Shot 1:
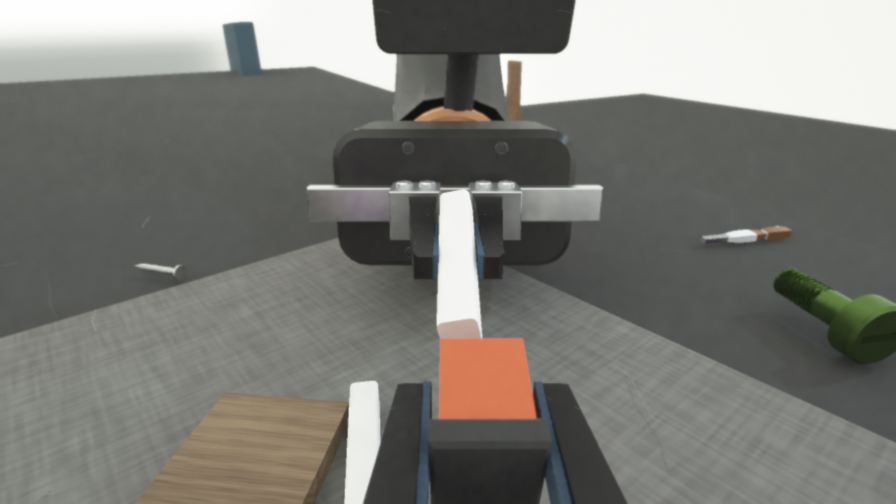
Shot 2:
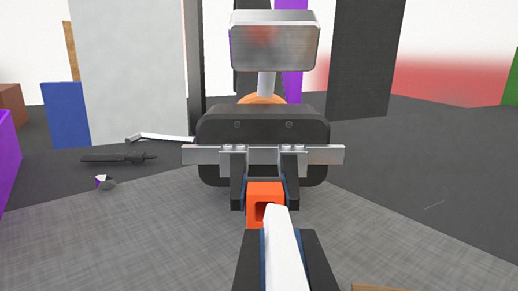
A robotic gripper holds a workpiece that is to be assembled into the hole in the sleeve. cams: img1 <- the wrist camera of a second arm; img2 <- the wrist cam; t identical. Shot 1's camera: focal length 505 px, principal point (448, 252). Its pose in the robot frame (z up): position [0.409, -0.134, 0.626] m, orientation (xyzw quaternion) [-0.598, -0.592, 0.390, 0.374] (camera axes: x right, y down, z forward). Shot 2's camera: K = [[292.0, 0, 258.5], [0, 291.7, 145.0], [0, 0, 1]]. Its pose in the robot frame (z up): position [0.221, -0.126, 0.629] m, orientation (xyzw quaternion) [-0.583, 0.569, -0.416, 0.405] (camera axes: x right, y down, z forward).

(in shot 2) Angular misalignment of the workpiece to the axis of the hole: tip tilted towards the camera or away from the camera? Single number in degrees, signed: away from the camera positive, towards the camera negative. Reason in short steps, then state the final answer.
If it were straight, the workpiece would be seen about 22° from end-on
It's seen about 22° from end-on
Its back end leans 22 - 22 = 0°
=> 0
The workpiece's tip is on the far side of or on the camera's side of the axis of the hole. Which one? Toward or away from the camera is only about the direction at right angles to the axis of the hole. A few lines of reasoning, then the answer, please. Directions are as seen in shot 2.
Shot 2: tip at (275, 214), hole at (265, 212)
Shot 1: tip at (459, 335), hole at (479, 365)
Let g be the gap along the axis, d the offset away from shot 2's camera, and s the offset to the right in shot 2
s ≈ 4.0 mm
In shot 2 it looks 1.2 mm out along the axis: 0.36 g + 0.93 d - 0.04 s = 1.2
In shot 1 it looks 6.4 mm out along the axis: 0.75 g - 0.65 d + 0.12 s = 6.4
Solving: g = 6.9 mm, d = -1.2 mm
=> camera's side
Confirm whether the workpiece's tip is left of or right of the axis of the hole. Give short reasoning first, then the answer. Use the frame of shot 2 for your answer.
Tip at (275, 214), hole at (265, 212)
Gap along the axis ≈ 6.8 mm
Pushed straight in, it lands at (274, 208)
Its miss has a component of 9.7 px right
Scale that way ≈ 2.41 px/mm
Offset = 9.7 / 2.41 = 4.0 mm
=> right
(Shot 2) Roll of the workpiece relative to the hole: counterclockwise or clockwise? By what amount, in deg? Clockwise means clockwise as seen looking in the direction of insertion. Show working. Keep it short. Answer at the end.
Across its tip, its midline runs from (264, 212) to (286, 216)
Matched to the hole, that would run from (264, 214) to (286, 214)
So it's rolled about 12° clockwise
=> 12° clockwise
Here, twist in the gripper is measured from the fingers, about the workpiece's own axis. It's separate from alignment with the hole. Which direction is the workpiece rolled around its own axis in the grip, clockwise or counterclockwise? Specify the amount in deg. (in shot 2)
12° clockwise
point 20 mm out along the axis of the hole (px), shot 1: (475, 299)
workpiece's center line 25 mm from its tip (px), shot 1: (457, 262)
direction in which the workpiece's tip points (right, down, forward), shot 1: [0.00, 0.58, -0.81]
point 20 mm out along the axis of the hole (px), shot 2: (266, 233)
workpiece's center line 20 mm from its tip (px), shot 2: (278, 237)
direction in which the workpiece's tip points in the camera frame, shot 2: [0.00, -0.14, 0.99]
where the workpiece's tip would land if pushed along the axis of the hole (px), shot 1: (460, 359)
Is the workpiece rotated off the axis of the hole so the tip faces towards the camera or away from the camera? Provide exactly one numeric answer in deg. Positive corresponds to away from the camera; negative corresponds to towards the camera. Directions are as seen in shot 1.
0
